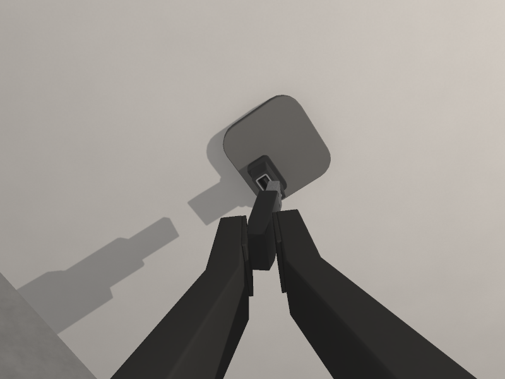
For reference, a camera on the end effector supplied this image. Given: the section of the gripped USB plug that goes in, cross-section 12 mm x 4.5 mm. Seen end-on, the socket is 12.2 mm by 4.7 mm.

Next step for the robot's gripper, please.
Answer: Tilt the gripped USB plug's tail end 14.4° right and 7.3° towards the camera, pivoting on its tip. Twist it 27.8° counterclockwise, as seen from its tail end. Move the gripped USB plug 2 mm left and 2 mm away from the camera. Then slide it straight in.

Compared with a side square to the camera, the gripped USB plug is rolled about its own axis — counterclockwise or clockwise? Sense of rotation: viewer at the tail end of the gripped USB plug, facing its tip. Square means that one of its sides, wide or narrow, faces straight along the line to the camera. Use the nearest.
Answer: Counterclockwise
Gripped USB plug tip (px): (275, 193)
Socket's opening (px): (268, 188)
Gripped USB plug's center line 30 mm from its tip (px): (262, 239)
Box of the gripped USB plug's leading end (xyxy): [268, 180, 282, 205]
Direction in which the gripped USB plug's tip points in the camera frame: [0.21, -0.52, 0.83]
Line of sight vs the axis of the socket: 22.1°
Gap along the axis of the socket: 12 mm
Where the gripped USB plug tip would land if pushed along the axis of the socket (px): (273, 182)
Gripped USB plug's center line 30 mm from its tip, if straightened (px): (282, 227)
